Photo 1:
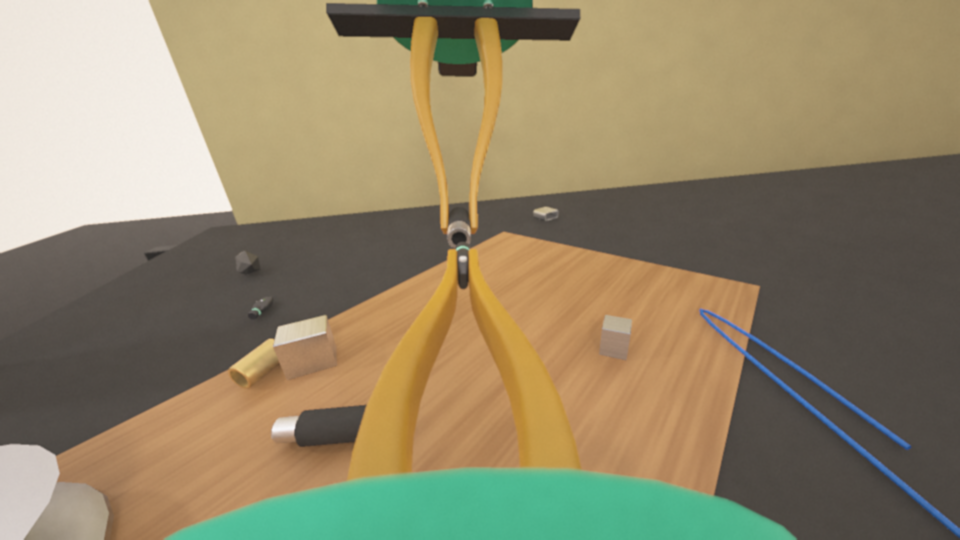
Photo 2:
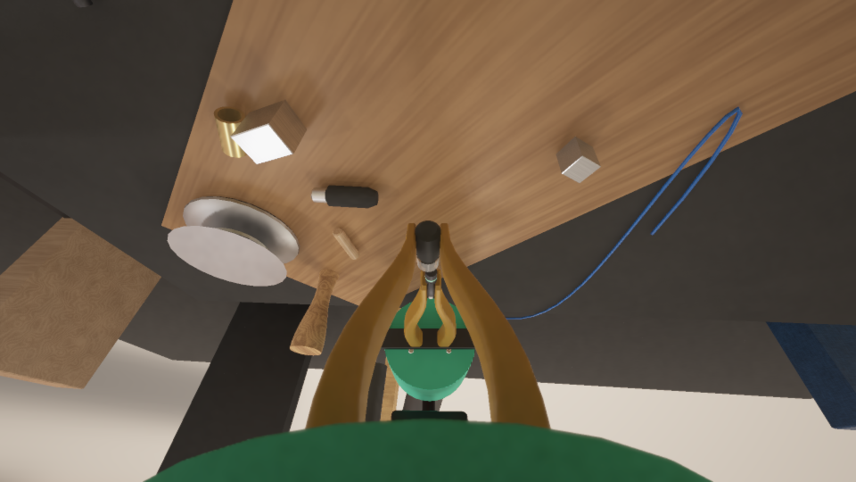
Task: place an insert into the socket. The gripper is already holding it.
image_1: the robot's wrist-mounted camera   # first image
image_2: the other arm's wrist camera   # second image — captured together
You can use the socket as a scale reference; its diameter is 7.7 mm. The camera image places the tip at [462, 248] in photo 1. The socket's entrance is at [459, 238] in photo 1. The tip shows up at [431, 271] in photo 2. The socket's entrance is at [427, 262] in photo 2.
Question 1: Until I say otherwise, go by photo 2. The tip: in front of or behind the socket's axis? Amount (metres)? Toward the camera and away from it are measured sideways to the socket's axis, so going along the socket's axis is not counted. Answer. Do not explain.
0.0000 m
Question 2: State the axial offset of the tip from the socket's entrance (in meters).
0.0106
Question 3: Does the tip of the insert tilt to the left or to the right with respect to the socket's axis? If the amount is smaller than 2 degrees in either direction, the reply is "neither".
neither
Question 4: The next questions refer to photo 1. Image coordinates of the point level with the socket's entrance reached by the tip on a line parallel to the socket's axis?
[462, 238]
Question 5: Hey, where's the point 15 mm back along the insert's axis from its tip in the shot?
[463, 264]
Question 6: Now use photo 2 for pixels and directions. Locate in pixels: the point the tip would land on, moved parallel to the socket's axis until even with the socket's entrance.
[431, 262]
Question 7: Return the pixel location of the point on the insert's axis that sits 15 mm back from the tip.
[430, 282]
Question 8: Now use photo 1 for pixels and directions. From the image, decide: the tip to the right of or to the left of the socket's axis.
right
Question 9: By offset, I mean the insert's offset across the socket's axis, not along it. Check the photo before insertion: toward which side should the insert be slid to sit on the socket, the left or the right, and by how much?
The left, 1.8 mm
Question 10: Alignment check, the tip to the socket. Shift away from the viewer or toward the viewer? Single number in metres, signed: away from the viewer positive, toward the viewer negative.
0.0001
